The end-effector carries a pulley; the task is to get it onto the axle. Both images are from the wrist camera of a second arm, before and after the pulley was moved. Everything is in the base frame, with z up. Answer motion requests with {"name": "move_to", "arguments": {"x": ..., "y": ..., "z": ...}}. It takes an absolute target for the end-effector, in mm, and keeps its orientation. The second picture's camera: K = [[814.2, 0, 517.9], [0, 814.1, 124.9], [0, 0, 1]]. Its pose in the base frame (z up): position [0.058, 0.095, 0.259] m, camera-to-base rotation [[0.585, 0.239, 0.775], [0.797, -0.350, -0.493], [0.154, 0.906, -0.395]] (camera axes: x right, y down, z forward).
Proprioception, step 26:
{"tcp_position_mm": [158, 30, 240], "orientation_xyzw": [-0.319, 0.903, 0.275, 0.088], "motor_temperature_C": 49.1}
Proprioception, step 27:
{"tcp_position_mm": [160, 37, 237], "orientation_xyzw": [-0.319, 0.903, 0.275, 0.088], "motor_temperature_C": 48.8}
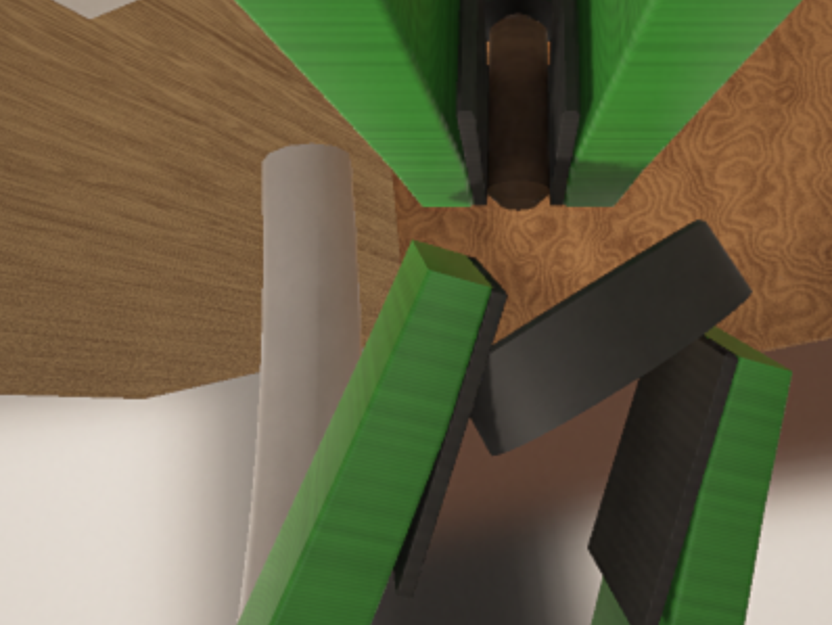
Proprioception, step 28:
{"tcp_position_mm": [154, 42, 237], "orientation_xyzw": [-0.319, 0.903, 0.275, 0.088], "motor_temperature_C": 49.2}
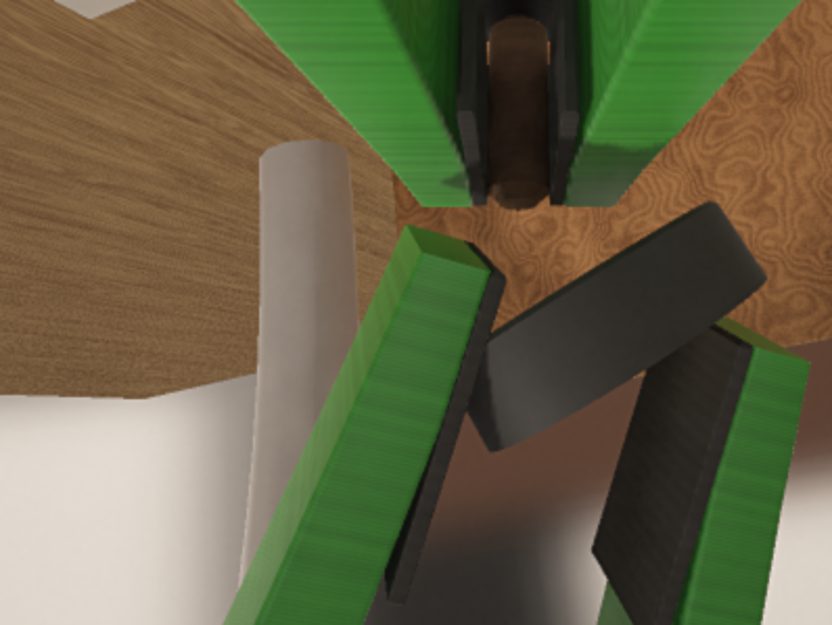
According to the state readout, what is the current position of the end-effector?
[154, 42, 237]

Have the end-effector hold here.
{"name": "move_to", "arguments": {"x": 154, "y": 42, "z": 237}}

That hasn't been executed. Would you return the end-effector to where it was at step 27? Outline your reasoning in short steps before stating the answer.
Now at [154, 42, 237]
Move by [6, -5, 0]
x: 154 + 6 = 160
y: 42 - 5 = 37
z: 237 + 0 = 237
=> {"name": "move_to", "arguments": {"x": 160, "y": 37, "z": 237}}
